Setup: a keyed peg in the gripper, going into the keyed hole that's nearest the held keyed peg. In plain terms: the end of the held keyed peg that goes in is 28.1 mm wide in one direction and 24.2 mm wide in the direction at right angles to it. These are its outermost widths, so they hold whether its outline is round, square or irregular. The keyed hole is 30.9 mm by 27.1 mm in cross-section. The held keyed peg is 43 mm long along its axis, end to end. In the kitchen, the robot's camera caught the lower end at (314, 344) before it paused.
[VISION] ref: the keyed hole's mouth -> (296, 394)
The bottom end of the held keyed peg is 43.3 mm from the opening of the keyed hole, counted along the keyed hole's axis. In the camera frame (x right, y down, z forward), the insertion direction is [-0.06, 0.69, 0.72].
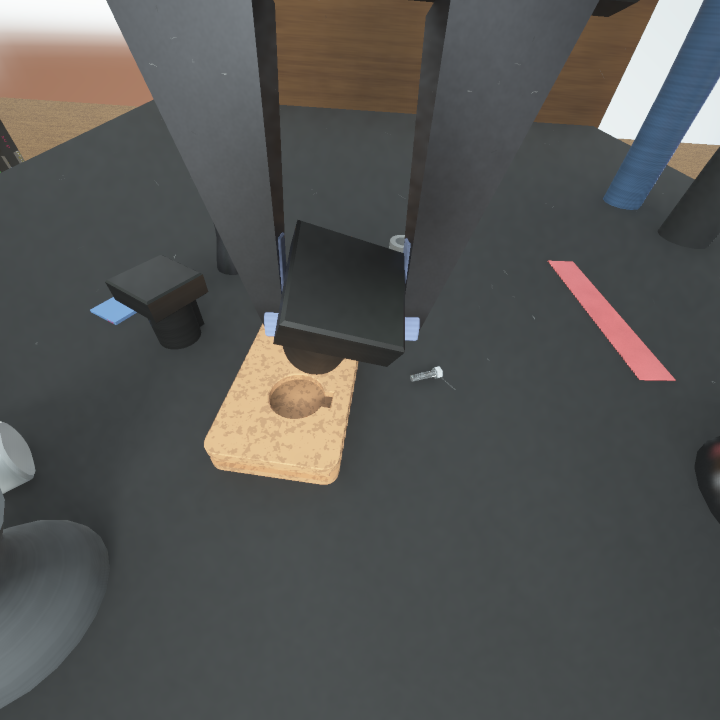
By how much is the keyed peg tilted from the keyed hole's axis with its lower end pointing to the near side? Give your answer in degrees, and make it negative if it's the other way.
-24
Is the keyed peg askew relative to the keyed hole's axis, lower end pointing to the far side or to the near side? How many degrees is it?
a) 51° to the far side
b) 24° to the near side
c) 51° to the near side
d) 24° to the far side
d
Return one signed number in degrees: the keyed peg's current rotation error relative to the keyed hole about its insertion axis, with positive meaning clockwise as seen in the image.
-8
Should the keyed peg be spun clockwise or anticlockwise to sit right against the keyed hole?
clockwise
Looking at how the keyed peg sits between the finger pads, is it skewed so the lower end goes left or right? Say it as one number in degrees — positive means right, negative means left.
-17
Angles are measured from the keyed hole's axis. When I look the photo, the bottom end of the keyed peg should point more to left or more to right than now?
right
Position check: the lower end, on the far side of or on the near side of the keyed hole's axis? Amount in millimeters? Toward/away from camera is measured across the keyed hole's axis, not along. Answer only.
Near side, 10.8 mm
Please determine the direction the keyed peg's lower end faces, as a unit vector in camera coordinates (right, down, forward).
[-0.35, 0.36, 0.87]
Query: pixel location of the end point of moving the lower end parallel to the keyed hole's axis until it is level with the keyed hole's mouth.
(318, 410)
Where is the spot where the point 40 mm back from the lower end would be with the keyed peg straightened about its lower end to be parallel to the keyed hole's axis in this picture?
(309, 247)
